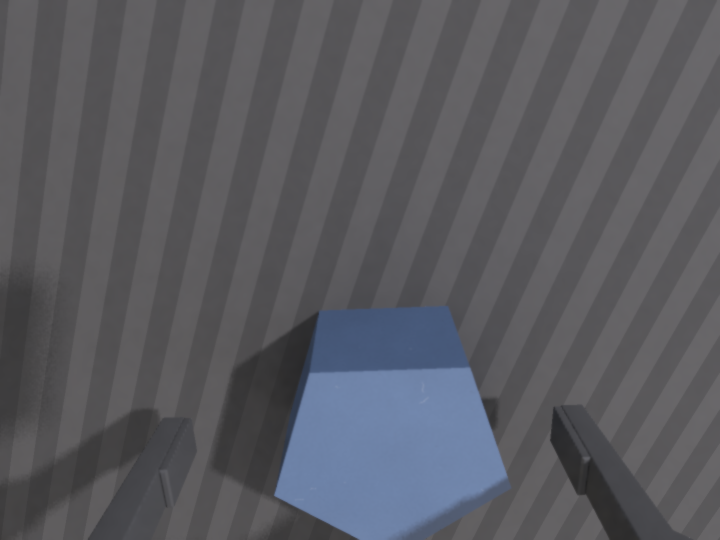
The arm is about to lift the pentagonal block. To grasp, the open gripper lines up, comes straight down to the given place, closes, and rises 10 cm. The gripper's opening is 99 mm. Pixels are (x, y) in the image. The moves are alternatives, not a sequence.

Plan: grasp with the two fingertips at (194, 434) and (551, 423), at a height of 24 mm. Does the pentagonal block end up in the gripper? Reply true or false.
true

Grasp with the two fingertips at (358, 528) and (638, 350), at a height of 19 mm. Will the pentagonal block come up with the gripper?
No

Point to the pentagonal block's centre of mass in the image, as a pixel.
(388, 418)

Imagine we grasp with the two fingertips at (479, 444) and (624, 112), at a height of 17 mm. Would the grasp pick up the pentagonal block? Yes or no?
No

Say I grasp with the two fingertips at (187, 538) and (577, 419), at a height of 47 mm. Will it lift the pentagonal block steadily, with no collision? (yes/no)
no

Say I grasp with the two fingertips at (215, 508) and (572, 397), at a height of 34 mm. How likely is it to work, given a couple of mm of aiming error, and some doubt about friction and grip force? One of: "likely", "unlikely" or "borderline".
borderline
